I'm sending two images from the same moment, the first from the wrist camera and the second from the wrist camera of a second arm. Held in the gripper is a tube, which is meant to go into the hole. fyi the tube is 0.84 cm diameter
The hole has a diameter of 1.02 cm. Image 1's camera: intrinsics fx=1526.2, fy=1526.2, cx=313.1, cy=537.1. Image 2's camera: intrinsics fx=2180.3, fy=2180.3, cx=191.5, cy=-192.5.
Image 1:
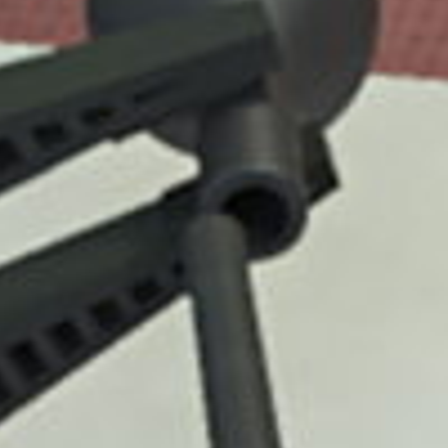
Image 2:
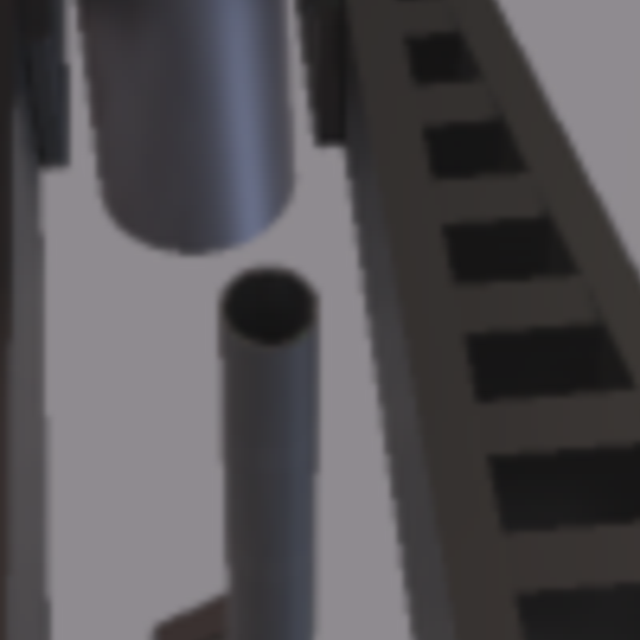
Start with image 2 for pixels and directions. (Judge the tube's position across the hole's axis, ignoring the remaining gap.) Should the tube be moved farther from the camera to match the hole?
Yes

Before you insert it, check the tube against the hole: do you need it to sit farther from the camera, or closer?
Farther

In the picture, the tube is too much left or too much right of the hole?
Too much right

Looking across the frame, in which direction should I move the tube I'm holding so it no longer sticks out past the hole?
To the left.

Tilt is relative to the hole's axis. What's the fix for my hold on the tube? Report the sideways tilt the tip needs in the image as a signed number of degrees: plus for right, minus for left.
-1.9°

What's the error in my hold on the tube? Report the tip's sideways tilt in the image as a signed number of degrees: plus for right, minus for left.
1.9°

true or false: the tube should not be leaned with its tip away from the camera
false

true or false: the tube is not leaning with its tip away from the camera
true
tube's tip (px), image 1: (213, 241)
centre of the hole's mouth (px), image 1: (254, 217)
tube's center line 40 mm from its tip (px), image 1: (242, 427)
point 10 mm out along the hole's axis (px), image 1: (258, 254)
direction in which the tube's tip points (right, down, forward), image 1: [-0.13, -0.67, 0.73]
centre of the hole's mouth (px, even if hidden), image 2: (197, 181)
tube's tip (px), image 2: (269, 307)
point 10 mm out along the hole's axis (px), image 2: (205, 264)
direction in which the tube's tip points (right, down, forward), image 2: [-0.03, -0.76, -0.65]
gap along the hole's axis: 11 mm
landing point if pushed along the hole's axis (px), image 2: (264, 218)
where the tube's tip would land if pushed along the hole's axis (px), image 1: (210, 201)

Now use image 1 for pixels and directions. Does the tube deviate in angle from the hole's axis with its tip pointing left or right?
left

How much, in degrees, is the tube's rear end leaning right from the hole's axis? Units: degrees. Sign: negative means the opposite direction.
2.9
